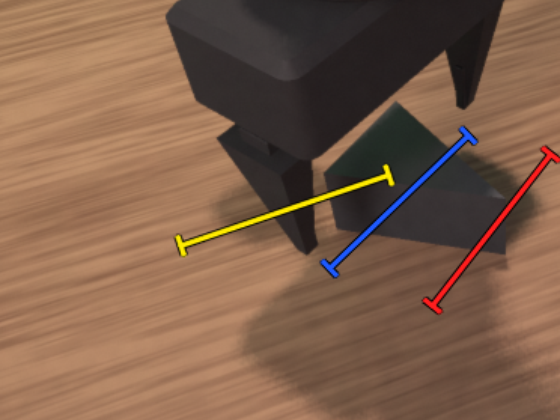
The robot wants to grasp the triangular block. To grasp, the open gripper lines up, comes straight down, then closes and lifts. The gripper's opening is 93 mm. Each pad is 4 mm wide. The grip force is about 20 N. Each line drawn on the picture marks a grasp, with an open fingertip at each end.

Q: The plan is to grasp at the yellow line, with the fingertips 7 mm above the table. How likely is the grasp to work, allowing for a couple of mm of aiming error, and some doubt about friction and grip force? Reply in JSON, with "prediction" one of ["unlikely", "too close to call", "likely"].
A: {"prediction": "unlikely"}
